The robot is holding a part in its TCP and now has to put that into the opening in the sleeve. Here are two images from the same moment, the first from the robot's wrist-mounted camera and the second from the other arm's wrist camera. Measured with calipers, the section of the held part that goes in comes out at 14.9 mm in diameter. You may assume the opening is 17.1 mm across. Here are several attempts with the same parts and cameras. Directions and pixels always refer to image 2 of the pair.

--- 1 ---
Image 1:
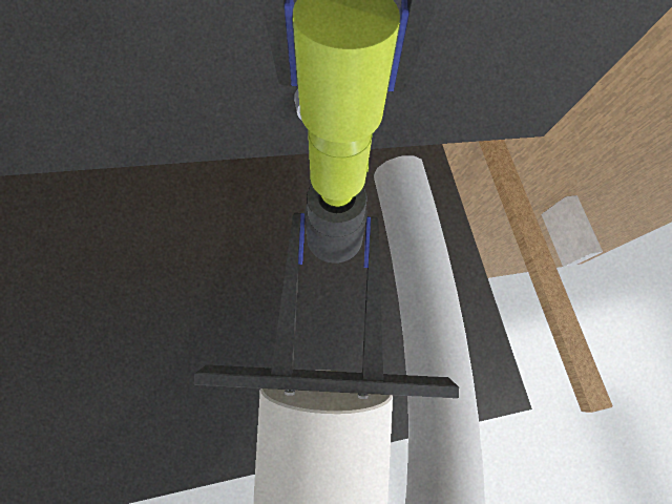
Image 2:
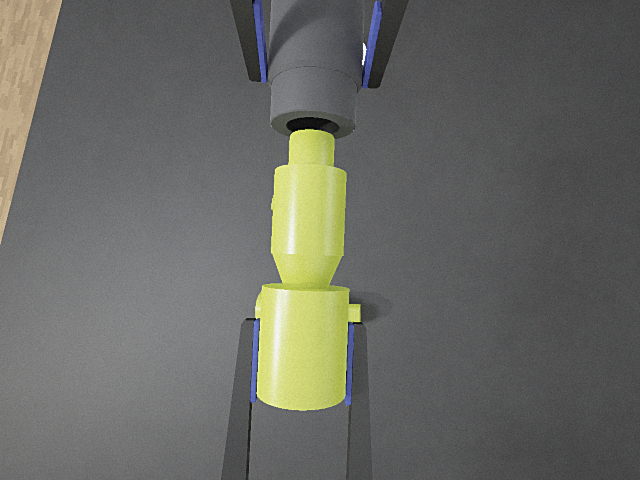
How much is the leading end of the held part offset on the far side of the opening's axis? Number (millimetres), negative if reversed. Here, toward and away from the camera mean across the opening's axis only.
0.0

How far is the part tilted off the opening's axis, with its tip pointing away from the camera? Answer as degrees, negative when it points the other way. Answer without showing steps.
0

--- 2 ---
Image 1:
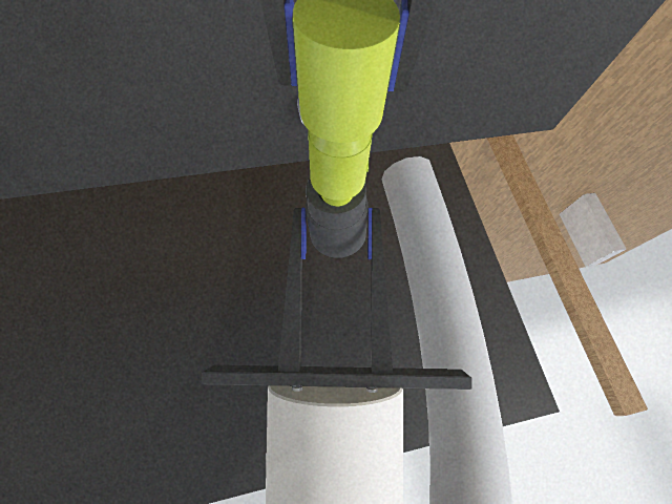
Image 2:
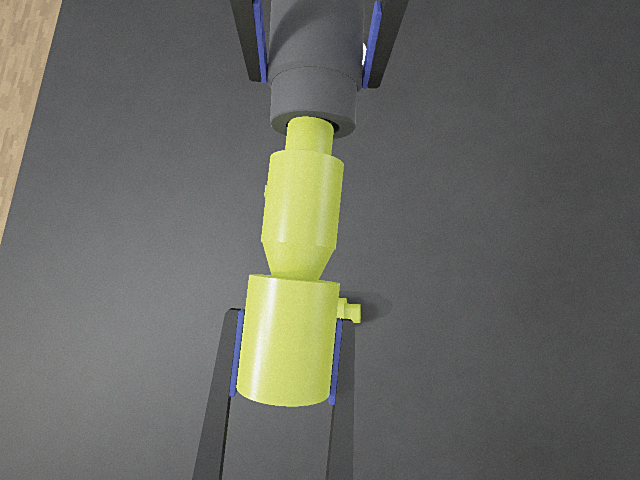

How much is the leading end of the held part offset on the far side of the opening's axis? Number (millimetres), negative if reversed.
-3.0

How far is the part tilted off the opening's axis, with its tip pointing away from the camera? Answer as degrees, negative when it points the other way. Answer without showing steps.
+2

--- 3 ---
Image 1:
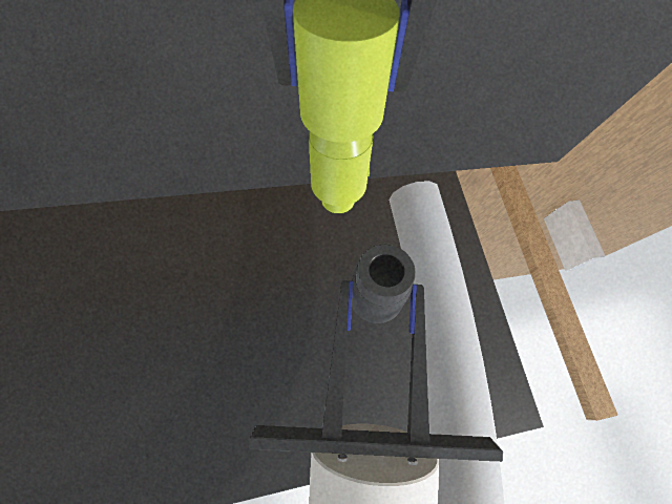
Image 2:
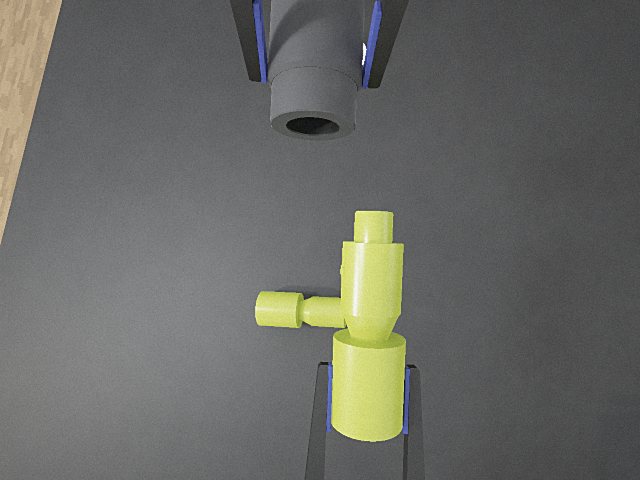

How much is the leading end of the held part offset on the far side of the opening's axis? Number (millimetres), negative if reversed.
+24.9

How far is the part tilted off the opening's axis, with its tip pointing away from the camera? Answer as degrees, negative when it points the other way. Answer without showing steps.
-4

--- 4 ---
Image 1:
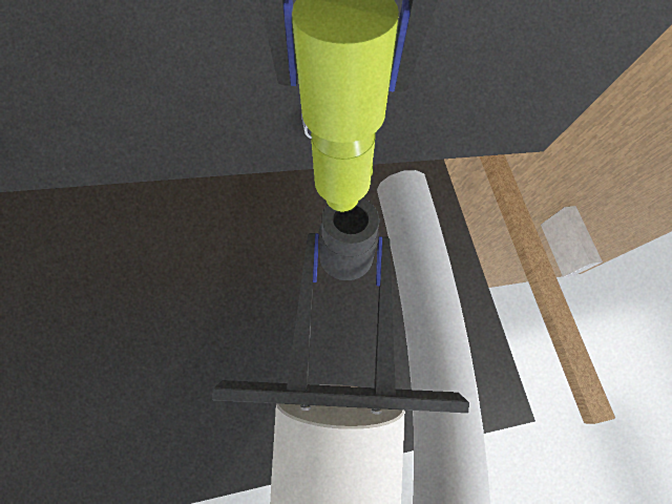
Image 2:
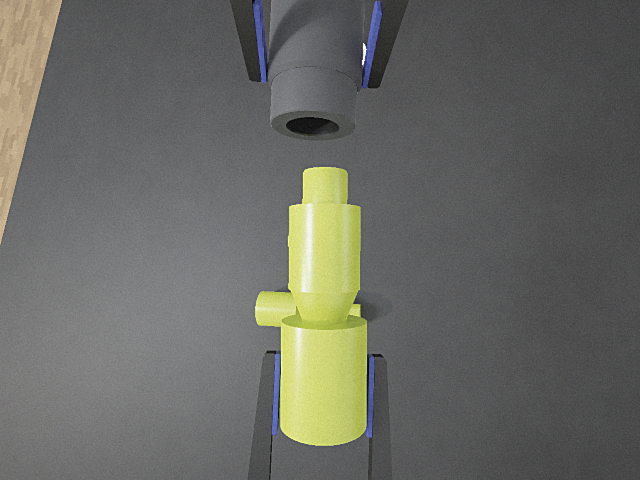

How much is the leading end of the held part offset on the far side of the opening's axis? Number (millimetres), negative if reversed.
+1.6

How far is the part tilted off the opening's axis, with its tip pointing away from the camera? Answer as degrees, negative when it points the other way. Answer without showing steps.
-1
